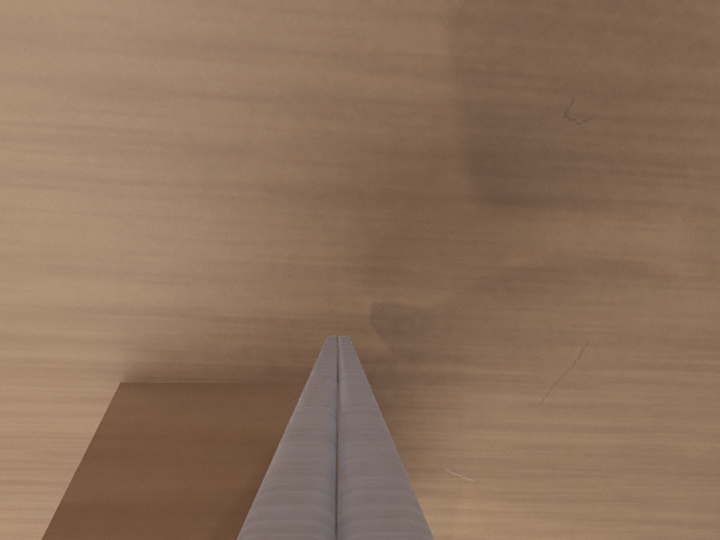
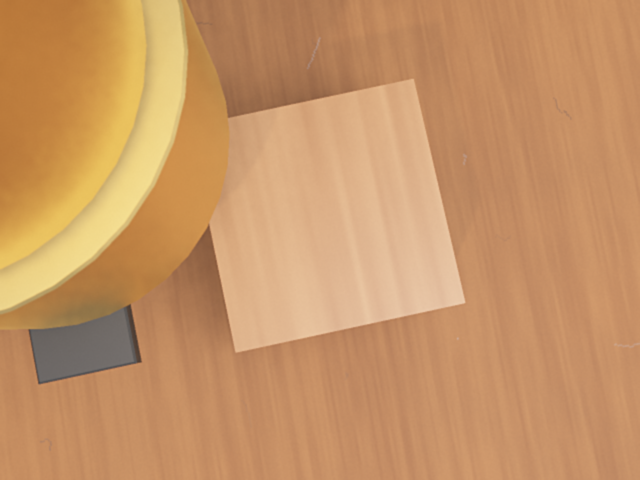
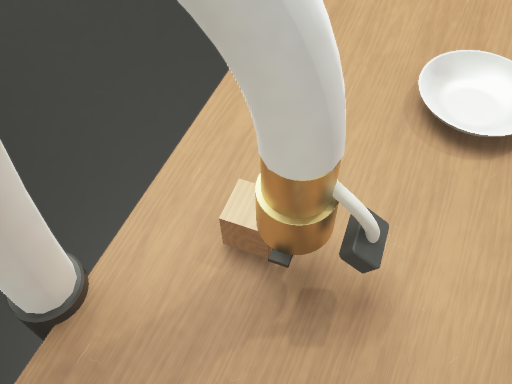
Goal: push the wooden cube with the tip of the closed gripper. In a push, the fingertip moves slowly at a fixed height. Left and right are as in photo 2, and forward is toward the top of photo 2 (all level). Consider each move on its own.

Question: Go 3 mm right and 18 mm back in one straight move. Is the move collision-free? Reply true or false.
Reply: true

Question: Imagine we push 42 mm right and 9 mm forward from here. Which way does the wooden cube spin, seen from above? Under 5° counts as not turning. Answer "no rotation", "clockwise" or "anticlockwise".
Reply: clockwise

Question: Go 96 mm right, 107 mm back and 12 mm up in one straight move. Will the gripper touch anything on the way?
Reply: Yes

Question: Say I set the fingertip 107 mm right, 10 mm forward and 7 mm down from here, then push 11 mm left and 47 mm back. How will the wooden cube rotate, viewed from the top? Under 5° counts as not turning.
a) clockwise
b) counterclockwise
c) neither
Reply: a

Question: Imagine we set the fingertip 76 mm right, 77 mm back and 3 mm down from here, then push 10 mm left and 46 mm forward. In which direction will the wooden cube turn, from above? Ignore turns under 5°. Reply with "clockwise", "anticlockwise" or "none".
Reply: none

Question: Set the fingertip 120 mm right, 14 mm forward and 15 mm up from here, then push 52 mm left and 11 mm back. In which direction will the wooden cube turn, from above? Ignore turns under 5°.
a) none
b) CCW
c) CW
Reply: b

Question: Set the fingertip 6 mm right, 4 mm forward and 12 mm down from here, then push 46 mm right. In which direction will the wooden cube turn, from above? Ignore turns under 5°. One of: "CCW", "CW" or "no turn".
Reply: CW

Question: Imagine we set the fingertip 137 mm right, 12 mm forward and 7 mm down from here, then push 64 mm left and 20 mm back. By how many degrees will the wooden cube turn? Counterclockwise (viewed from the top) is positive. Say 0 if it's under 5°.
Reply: 0

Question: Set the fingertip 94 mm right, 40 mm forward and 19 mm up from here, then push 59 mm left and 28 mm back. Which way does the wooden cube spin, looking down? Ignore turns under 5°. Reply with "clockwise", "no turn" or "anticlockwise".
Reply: anticlockwise
